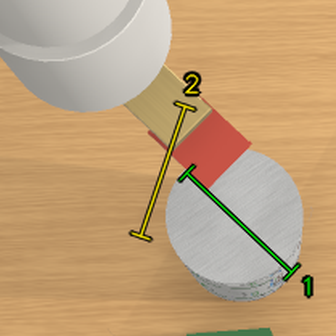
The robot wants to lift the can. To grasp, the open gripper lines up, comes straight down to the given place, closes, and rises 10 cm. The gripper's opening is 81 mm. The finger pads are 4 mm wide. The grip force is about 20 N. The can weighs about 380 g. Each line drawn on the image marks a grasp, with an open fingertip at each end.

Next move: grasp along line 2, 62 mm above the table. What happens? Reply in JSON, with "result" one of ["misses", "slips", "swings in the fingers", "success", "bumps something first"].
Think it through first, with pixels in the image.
Open fingertips: (140, 236) and (185, 106)
Way in: clear.
Between the pads: nothing. They close 13 mm to the side of it.
Answer: {"result": "misses"}
